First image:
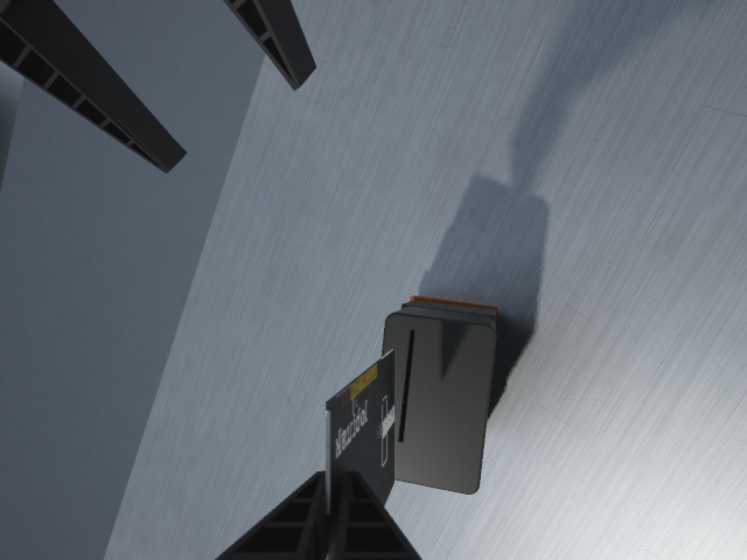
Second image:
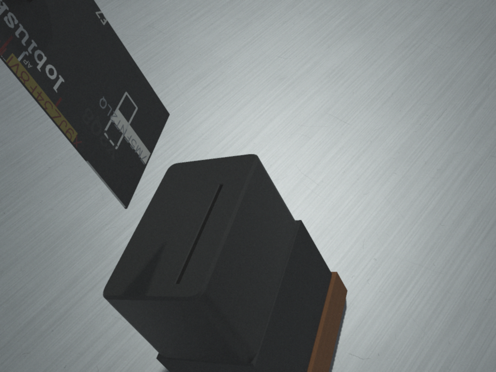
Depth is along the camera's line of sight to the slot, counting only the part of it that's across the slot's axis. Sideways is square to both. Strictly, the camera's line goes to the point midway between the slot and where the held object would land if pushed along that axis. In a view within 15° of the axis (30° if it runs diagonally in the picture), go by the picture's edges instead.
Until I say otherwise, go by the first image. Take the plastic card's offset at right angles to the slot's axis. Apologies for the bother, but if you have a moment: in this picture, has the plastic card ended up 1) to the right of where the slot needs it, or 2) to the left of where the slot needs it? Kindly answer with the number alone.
1
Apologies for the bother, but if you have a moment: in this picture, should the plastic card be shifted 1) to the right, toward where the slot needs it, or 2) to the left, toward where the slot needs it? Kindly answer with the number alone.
2
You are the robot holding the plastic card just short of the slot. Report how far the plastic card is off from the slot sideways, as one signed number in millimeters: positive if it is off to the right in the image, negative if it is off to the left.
+1 mm
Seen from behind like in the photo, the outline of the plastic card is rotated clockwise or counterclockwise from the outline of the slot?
counterclockwise
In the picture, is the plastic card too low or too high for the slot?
It's too low in the picture.
